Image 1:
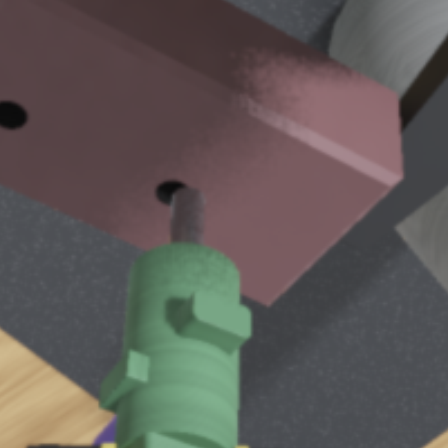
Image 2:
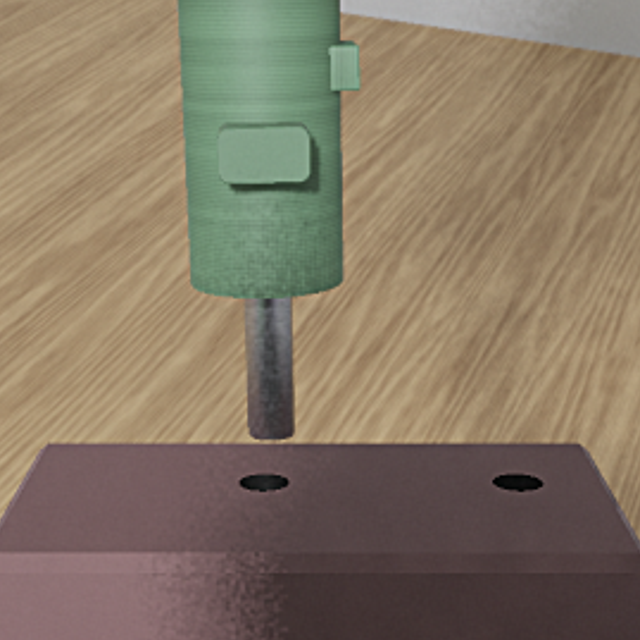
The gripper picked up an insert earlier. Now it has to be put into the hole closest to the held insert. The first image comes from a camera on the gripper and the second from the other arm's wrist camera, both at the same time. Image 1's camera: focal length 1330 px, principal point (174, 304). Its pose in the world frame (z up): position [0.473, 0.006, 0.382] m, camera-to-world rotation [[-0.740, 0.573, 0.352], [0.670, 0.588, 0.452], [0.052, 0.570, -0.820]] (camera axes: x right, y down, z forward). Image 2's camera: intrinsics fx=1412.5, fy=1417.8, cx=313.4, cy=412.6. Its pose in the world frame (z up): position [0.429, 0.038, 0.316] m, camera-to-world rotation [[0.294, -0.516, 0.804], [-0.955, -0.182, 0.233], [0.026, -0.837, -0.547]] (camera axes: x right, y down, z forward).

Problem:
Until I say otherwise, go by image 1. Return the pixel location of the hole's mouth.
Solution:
(173, 193)
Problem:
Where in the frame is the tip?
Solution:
(188, 198)
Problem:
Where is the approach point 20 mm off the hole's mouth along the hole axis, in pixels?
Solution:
(160, 323)
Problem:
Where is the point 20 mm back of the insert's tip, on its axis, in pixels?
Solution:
(181, 337)
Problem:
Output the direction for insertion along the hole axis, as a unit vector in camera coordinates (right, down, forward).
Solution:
[0.07, -0.76, 0.65]
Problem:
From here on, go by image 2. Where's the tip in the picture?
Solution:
(271, 433)
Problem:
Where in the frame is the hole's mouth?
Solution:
(263, 482)
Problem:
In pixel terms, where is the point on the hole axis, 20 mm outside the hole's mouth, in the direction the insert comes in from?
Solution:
(261, 247)
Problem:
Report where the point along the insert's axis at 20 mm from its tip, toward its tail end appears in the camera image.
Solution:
(264, 179)
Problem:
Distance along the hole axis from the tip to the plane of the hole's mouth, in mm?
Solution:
6 mm
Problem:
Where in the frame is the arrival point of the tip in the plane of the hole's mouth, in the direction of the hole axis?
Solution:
(272, 507)
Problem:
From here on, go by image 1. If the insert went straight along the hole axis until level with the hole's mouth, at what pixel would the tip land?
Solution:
(192, 160)
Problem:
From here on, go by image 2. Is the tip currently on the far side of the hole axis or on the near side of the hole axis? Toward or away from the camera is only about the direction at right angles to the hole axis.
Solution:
Near side
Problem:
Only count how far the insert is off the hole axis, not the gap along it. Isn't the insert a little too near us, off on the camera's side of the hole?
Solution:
Yes
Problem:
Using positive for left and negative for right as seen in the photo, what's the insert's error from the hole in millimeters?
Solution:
-1 mm
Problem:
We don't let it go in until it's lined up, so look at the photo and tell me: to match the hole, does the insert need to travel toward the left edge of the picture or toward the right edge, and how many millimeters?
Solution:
Toward the left edge, 1 mm
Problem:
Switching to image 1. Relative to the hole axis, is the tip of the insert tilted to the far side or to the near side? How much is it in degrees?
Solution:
0°
